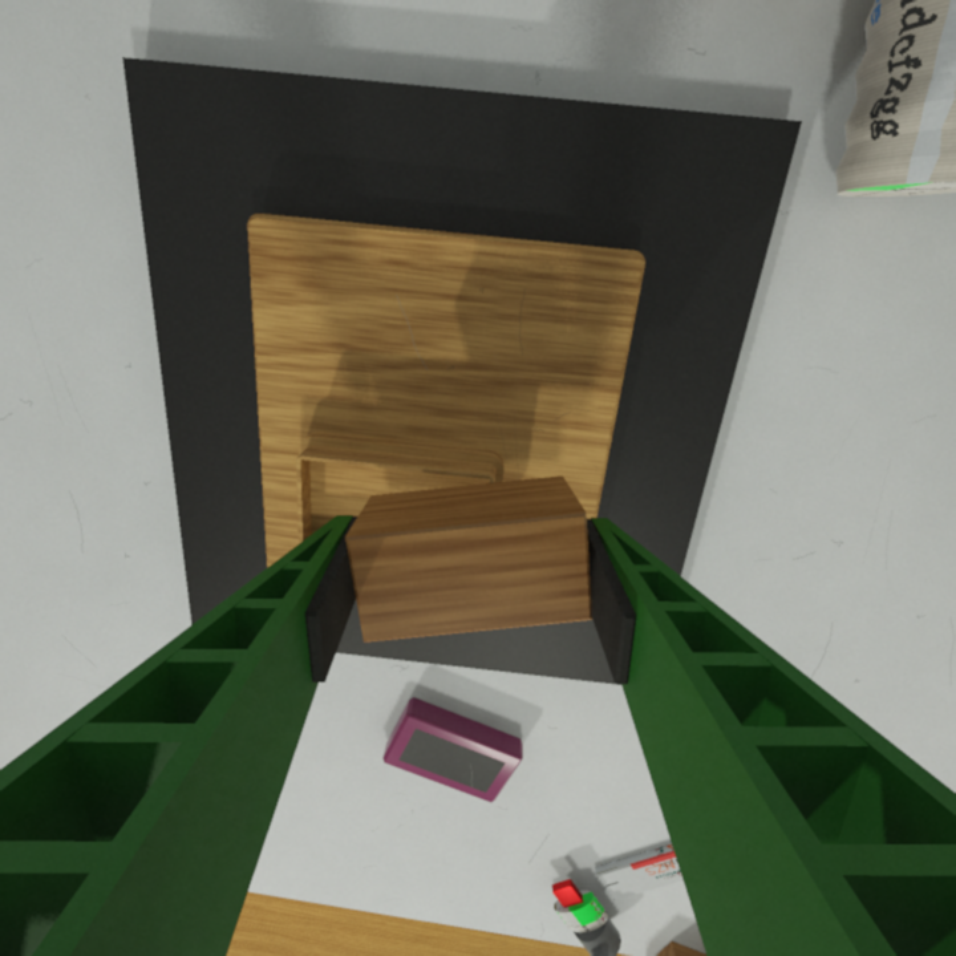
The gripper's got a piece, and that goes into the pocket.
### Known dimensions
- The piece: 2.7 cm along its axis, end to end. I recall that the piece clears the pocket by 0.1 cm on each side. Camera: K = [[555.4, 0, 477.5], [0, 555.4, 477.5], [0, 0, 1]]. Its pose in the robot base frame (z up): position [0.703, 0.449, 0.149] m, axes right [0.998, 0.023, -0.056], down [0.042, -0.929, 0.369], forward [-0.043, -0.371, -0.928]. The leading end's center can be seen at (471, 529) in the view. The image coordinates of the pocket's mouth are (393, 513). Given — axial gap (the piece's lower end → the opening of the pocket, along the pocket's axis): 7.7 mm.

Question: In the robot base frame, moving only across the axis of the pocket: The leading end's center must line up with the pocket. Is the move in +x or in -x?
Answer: -x

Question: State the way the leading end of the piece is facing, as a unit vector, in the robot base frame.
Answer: [-0.06, -0.12, -0.99]

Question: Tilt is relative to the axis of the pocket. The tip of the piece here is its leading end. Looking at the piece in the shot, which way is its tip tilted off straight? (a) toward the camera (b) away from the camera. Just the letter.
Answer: b

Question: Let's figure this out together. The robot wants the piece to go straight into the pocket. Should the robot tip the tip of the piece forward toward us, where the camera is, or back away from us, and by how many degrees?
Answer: Forward toward us, 8 degrees.

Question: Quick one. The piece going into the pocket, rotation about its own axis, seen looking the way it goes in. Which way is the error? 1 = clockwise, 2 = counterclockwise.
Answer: 2

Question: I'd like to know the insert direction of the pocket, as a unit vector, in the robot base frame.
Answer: [0.00, 0.00, -1.00]

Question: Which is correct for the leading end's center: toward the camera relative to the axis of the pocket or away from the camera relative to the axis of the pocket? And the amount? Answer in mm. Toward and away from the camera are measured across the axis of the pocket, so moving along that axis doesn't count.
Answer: toward, 5.9 mm

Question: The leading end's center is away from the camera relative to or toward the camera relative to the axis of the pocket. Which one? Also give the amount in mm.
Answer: toward, 5.9 mm

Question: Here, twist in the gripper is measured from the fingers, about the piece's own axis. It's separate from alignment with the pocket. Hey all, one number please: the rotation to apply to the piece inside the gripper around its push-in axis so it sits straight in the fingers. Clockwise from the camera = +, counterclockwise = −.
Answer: 7°

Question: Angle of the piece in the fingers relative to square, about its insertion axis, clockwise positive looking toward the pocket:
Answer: -7°
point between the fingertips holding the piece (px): (471, 544)
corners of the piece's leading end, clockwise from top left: (374, 496), (560, 477), (565, 560), (387, 578)
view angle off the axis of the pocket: 28°
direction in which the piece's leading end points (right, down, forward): [-0.01, -0.25, 0.97]
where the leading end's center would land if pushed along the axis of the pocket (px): (473, 514)
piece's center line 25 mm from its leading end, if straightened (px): (462, 589)
